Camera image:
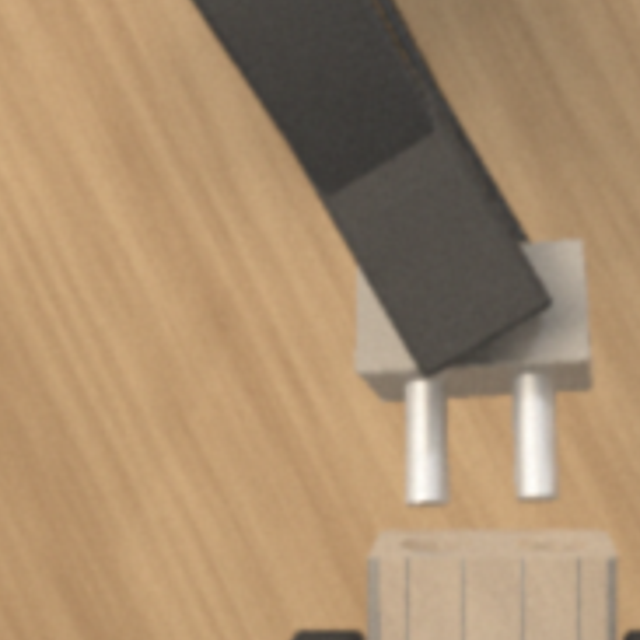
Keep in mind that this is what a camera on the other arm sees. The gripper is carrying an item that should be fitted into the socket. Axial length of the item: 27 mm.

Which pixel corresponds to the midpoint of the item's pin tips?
(482, 501)

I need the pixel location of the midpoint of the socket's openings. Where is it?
(493, 543)

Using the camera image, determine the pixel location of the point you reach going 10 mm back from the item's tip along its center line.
(479, 410)

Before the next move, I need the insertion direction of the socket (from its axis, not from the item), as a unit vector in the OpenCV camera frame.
[0.00, 1.00, 0.00]

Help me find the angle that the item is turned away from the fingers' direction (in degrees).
33°

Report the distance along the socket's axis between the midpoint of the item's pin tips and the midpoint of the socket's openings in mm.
3.7 mm

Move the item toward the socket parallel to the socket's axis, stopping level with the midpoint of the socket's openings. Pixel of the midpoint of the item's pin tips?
(482, 535)

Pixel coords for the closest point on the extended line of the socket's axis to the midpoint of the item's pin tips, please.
(493, 508)

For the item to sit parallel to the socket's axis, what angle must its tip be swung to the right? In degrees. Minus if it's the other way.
-1

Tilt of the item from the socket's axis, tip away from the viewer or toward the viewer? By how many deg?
Toward, 20°

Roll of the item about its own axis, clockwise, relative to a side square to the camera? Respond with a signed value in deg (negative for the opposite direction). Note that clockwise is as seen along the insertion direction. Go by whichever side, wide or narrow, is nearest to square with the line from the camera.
7

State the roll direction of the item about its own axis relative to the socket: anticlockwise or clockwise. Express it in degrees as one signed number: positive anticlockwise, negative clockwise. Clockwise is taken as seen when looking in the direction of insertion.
-6

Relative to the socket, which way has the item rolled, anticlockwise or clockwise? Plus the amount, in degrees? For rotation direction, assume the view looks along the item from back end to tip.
Clockwise, 6°

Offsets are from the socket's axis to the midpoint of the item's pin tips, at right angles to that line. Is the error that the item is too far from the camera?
Yes

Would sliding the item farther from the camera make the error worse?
Yes
